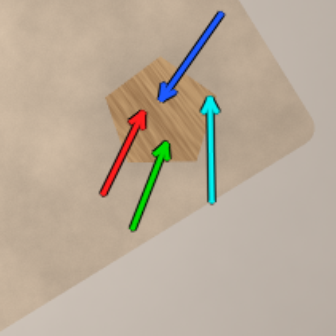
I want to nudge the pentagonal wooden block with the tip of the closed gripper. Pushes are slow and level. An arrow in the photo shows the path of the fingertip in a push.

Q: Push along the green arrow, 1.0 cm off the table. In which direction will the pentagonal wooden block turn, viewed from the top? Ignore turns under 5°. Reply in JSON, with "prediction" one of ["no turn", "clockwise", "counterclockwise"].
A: {"prediction": "counterclockwise"}
